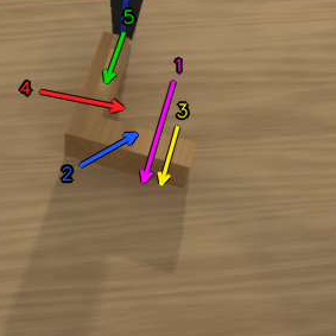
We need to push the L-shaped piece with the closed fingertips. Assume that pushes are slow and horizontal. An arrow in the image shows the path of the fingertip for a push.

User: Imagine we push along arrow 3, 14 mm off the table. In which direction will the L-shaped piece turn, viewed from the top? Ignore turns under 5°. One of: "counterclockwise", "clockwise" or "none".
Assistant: clockwise
